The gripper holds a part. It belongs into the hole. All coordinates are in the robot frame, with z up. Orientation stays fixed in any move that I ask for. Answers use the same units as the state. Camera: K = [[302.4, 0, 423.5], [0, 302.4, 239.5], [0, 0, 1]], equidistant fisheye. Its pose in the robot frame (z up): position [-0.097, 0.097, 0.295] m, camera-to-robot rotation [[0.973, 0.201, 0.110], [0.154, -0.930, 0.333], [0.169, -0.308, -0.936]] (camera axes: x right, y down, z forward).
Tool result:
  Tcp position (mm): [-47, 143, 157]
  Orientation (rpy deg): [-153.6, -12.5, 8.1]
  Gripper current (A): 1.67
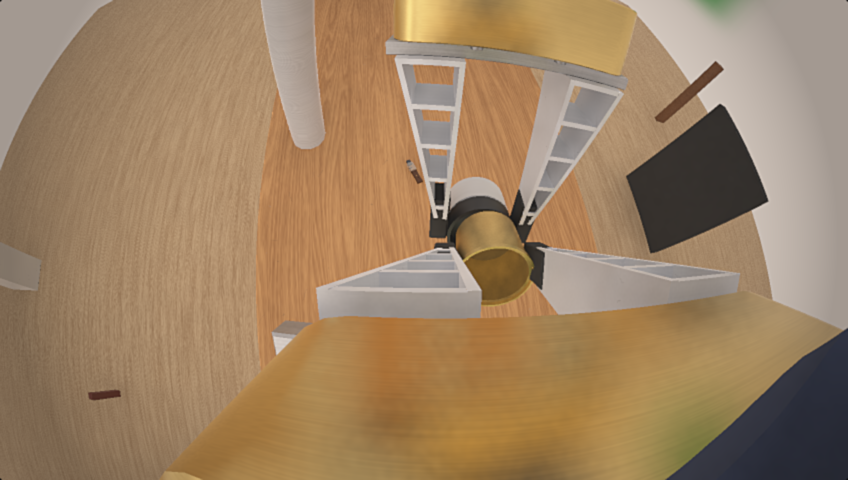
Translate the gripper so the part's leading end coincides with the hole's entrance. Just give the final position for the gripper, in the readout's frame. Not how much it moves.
[-46, 147, 145]
